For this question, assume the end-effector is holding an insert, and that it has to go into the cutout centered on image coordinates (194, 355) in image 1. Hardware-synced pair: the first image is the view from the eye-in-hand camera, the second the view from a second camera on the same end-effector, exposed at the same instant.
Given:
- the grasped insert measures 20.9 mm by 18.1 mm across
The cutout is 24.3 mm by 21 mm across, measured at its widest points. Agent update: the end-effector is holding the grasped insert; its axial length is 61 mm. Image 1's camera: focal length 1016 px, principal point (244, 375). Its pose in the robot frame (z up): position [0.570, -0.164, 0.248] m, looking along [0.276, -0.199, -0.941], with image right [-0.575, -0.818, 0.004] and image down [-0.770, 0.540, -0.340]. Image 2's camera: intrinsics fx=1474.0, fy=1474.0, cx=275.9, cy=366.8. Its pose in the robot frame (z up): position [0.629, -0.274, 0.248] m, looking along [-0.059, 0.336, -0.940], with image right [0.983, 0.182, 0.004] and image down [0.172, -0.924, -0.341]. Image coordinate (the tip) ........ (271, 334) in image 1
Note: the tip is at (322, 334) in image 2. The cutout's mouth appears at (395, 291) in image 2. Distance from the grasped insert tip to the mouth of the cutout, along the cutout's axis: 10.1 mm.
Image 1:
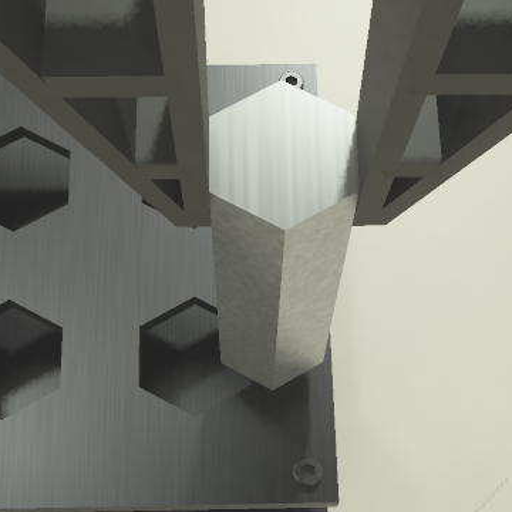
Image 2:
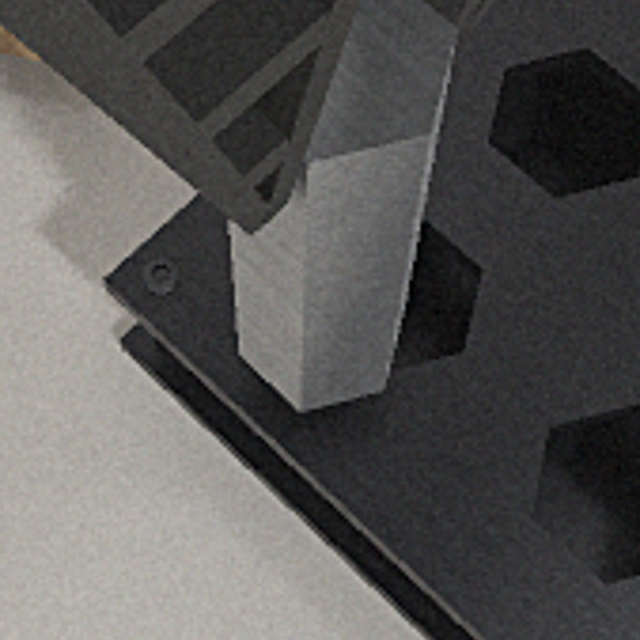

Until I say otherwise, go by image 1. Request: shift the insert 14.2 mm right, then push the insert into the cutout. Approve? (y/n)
No. That move goes the wrong way. Shift the insert 14.2 mm left. Then guide it straight in.

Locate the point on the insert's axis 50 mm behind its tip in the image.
(280, 199)

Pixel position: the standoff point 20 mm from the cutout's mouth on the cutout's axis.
(189, 313)

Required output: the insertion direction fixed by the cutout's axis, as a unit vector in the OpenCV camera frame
[0.00, 0.34, 0.94]

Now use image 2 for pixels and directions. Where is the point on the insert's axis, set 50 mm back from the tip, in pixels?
(334, 126)

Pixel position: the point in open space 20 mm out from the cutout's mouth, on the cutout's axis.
(408, 226)

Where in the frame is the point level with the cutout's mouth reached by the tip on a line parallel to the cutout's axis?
(319, 362)

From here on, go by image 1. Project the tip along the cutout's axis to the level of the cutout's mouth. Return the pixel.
(269, 355)
